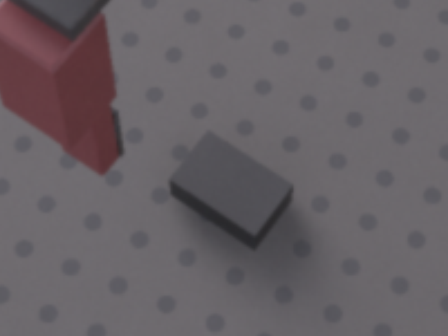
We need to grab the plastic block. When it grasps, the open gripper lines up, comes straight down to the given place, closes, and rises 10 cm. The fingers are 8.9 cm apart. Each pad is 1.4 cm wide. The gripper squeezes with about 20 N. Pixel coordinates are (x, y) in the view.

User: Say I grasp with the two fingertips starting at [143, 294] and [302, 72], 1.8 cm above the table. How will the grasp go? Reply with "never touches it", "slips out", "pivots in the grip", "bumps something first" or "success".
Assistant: never touches it
